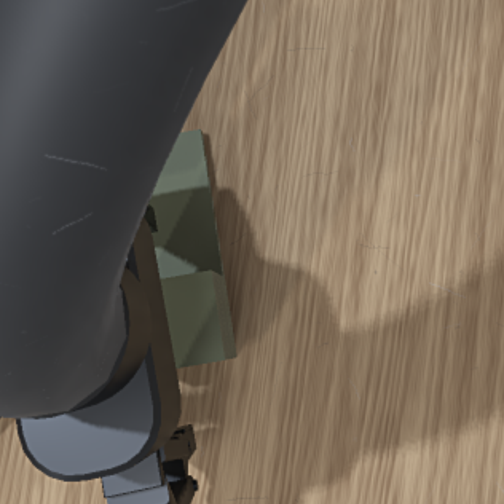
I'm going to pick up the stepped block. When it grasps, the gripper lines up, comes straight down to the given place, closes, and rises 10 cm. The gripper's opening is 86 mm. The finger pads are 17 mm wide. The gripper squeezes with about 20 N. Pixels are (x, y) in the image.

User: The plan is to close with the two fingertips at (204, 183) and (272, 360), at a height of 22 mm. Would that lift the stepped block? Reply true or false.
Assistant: false
